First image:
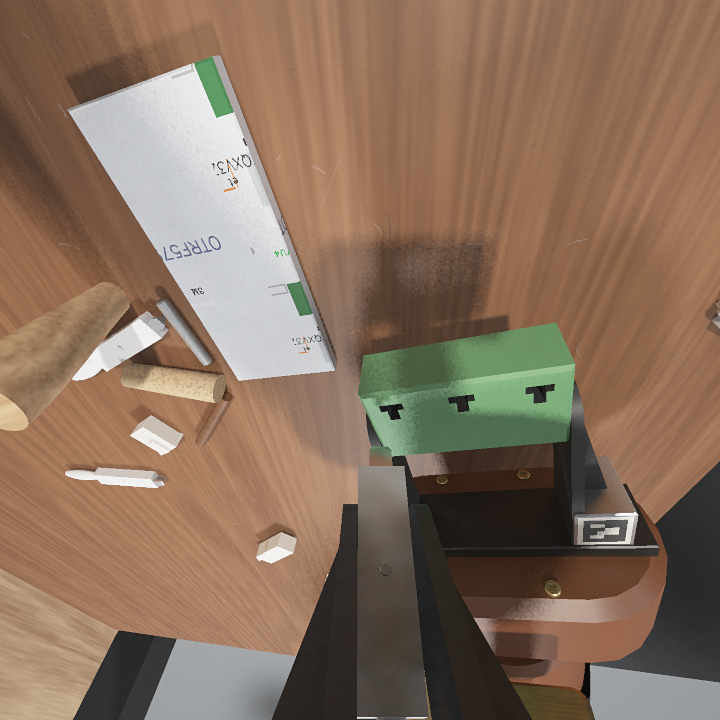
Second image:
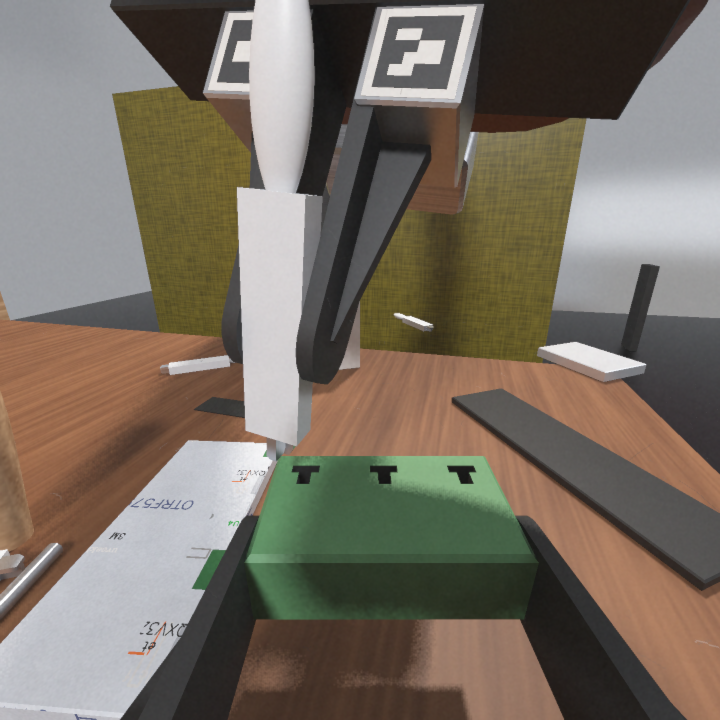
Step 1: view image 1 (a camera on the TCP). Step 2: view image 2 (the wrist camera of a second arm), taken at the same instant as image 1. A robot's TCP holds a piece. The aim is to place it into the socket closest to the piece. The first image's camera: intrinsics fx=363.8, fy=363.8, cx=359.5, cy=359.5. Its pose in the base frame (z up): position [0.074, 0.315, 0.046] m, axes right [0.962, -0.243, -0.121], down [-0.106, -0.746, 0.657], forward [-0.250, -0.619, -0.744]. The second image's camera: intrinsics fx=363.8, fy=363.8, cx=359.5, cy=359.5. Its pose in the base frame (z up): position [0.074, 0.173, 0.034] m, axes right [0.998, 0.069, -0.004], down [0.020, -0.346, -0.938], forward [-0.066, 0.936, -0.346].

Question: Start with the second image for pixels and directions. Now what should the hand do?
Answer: Swing the piece's back end 5° to the left and 3° away from the viewer, pivoting on its tip. Roll it 19° anticlockwise, as seen from its back end. Move the piece 0.5 cm to the right and 0.3 cm away from the viewer. Then push it straight in.
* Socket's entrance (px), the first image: [393, 412]
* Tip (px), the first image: [379, 450]
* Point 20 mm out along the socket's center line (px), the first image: [389, 480]
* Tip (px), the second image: [278, 454]
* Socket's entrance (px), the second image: [304, 474]
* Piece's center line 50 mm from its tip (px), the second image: [280, 194]
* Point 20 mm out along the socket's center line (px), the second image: [299, 397]
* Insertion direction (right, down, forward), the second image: [0.00, 0.92, 0.38]
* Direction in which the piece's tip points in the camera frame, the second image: [-0.10, 0.91, 0.41]
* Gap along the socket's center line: 0.9 cm
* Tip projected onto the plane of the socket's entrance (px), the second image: [281, 487]
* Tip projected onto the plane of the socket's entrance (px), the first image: [381, 423]
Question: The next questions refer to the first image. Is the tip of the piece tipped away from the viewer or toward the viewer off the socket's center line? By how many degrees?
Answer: 0°
